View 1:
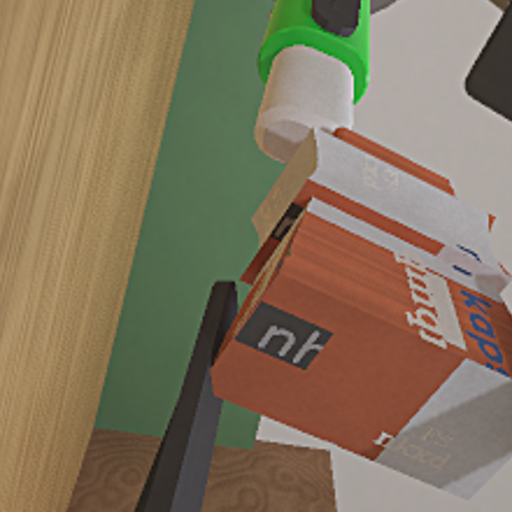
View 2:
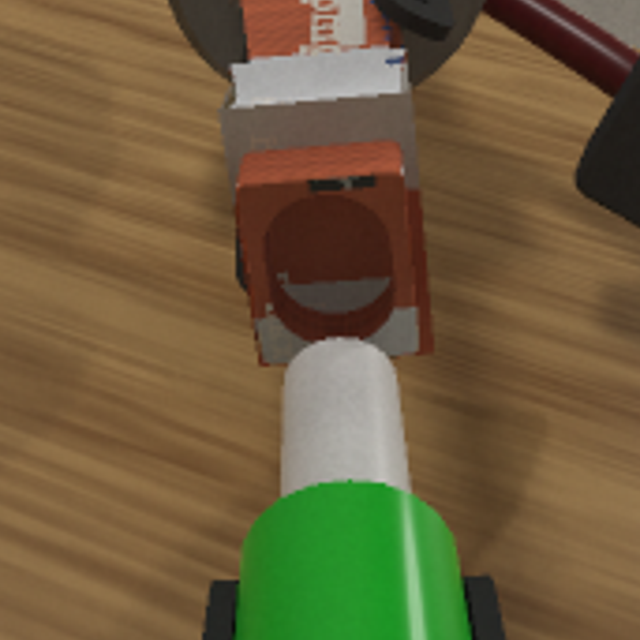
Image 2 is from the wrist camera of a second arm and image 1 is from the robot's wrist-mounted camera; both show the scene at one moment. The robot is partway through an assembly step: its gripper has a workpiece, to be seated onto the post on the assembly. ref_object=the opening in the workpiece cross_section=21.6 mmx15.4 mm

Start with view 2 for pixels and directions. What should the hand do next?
Swing the workpiece's back end 2° left, pivoting on its leading end. Twist it 4° counterclockwise, as seen from its back end. Shift the workpiece 0.7 mm right and 15.8 mm farther from the camera. Then guide it straight on.

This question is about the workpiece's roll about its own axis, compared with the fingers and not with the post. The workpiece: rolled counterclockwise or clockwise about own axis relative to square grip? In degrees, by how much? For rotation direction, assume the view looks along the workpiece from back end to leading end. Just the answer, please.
clockwise, 32°
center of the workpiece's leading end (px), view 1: [371, 189]
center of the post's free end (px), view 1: [301, 146]
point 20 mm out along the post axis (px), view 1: [290, 220]
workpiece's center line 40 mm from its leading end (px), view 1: [380, 378]
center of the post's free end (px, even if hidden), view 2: [340, 395]
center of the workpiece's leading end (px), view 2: [330, 272]
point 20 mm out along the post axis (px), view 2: [336, 302]
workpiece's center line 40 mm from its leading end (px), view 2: [334, 128]
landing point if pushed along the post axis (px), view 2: [330, 286]
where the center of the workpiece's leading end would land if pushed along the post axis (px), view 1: [371, 179]
